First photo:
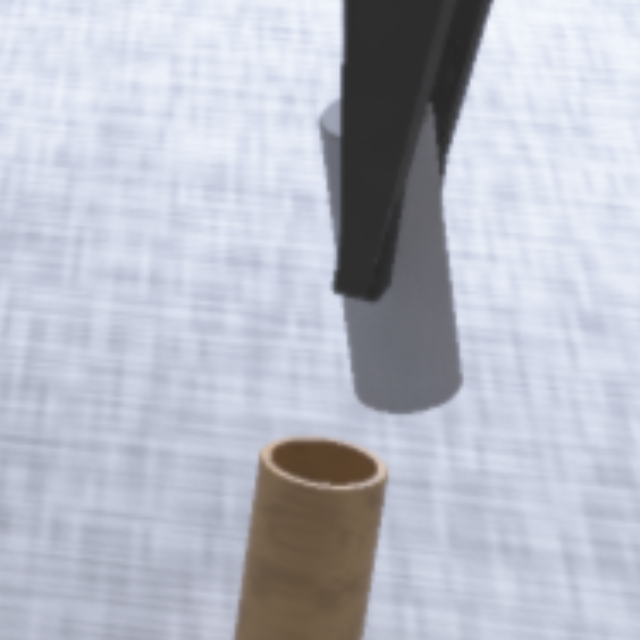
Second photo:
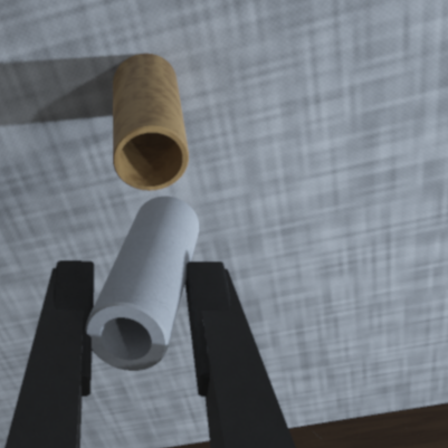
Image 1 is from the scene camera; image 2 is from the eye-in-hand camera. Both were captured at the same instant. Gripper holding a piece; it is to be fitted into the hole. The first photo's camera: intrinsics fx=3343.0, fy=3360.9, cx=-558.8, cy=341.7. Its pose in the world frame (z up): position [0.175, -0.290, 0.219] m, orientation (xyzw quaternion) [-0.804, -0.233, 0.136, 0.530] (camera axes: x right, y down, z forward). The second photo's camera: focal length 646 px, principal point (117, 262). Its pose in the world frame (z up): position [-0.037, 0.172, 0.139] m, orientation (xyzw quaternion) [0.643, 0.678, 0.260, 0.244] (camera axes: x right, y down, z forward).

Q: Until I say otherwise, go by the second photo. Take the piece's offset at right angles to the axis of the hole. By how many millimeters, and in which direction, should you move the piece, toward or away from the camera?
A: 10.5 mm toward the camera
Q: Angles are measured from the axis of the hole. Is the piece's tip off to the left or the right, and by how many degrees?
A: The right, 12°
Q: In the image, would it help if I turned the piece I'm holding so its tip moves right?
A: No
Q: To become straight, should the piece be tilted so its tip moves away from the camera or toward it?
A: It should be tilted so its tip moves toward the camera.
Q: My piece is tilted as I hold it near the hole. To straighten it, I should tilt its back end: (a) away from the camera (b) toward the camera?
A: a
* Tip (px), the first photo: (408, 384)
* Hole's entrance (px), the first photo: (323, 461)
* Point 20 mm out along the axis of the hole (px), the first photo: (341, 343)
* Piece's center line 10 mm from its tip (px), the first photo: (401, 329)
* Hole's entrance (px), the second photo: (150, 160)
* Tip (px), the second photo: (167, 225)
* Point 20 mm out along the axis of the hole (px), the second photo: (154, 207)
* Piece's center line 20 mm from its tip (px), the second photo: (152, 265)
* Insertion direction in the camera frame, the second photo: [0.00, -0.67, 0.75]
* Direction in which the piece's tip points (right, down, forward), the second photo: [0.23, -0.50, 0.83]
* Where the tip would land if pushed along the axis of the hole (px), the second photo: (163, 192)
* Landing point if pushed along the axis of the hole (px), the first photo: (394, 467)
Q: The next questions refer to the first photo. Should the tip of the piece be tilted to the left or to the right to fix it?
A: The tip should be tilted to the left.
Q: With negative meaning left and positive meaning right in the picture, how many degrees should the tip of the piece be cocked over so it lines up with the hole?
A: -13°
